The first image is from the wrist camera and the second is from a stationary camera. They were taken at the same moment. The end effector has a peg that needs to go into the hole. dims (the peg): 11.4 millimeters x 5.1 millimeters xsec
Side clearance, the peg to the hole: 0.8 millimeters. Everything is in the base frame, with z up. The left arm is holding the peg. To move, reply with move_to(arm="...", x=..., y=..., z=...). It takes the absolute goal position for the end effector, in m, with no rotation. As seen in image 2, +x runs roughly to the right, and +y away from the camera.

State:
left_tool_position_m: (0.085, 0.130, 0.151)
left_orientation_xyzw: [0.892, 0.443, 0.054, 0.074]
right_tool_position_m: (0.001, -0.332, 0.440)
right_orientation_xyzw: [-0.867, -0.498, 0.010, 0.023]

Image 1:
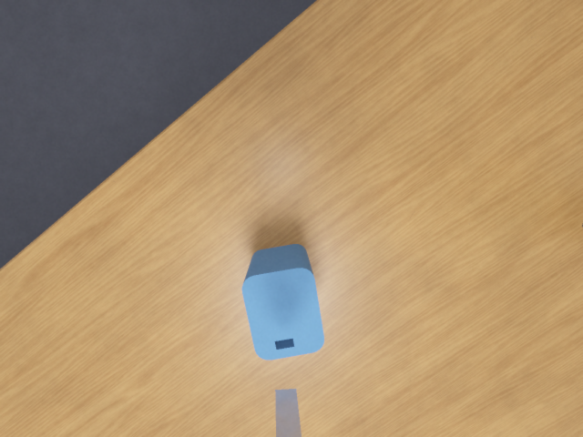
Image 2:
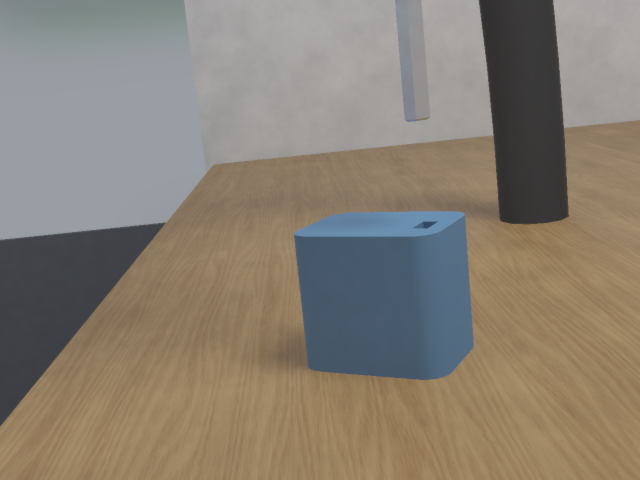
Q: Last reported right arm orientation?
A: [-0.867, -0.498, 0.010, 0.023]
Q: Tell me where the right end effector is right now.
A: (0.001, -0.332, 0.440)
